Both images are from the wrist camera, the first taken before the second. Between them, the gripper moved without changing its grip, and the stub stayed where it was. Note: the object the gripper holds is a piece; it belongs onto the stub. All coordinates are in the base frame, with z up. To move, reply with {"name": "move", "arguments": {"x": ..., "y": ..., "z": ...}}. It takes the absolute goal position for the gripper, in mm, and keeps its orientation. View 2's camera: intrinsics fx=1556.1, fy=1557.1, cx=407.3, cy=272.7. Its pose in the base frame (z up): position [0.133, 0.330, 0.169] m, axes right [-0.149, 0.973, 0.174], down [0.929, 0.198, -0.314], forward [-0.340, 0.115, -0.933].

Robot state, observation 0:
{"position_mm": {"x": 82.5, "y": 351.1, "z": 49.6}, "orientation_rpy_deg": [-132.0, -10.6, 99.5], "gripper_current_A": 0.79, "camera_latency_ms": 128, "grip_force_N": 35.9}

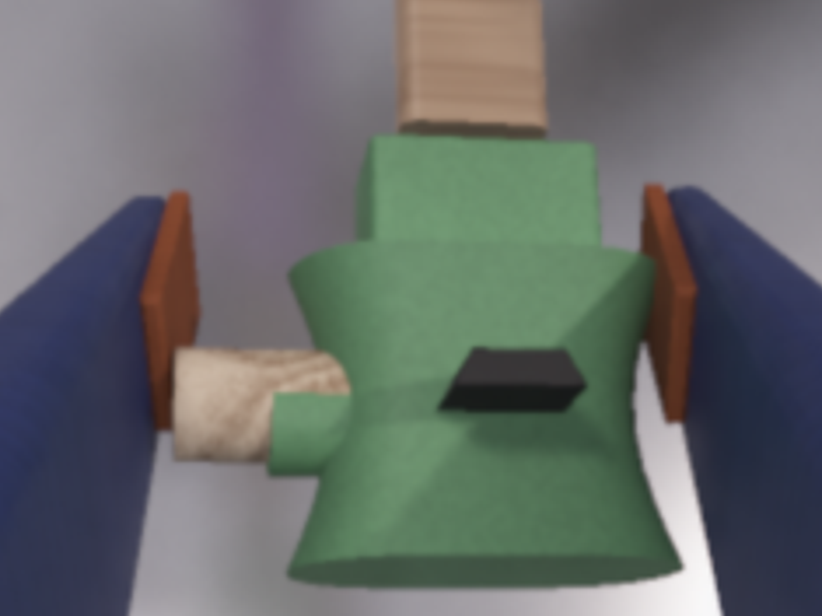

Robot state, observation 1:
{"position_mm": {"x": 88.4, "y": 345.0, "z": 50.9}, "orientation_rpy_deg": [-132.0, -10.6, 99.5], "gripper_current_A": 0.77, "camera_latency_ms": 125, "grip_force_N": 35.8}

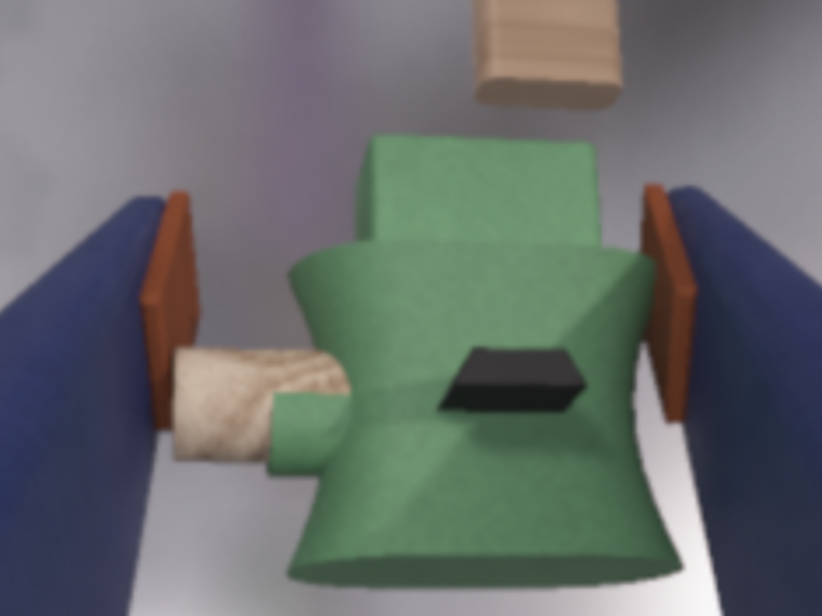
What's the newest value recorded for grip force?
35.8 N

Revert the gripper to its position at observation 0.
{"name": "move", "arguments": {"x": 82.5, "y": 351.1, "z": 49.6}}
